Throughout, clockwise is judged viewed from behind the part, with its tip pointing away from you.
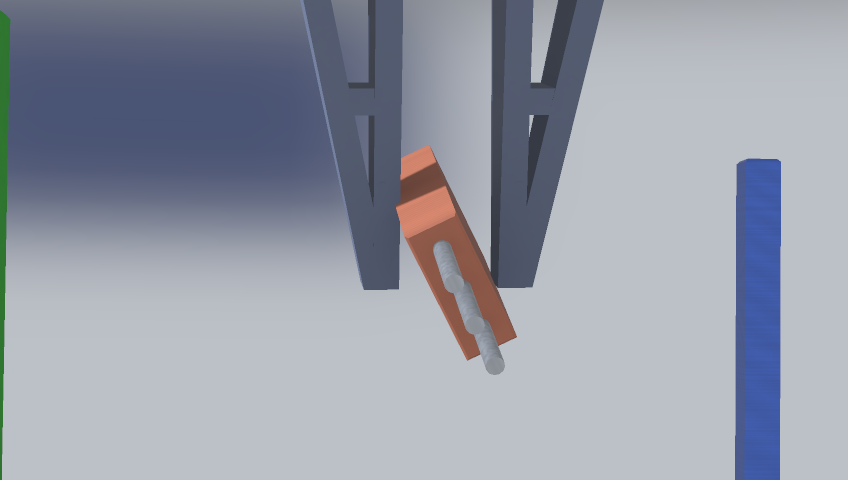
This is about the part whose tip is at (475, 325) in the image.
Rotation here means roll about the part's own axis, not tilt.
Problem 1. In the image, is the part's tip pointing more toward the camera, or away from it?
toward
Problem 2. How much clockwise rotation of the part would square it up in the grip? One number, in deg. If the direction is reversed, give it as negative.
-27
